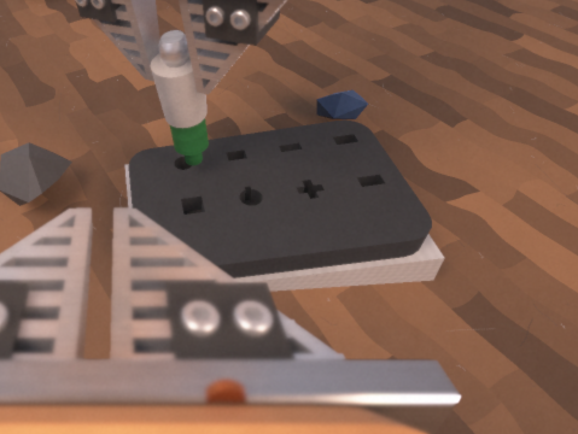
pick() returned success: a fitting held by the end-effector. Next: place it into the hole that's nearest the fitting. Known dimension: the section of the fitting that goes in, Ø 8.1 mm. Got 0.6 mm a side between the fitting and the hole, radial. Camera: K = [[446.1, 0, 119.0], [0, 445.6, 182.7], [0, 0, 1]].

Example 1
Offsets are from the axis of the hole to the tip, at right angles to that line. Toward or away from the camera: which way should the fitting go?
Away from the camera
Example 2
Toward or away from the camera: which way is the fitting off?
Toward the camera
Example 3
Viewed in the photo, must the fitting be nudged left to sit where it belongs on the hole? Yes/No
Yes
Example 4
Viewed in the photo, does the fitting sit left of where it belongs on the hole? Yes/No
No
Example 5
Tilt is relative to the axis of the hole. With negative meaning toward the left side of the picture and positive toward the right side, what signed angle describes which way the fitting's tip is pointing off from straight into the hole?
+5°
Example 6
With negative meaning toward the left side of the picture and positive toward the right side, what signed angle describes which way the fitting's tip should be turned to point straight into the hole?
-5°
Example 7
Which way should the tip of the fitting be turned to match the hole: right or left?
Left
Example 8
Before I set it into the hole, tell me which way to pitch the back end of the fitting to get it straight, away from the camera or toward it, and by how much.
Away from the camera by 2°
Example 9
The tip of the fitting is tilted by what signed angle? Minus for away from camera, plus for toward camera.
-2°
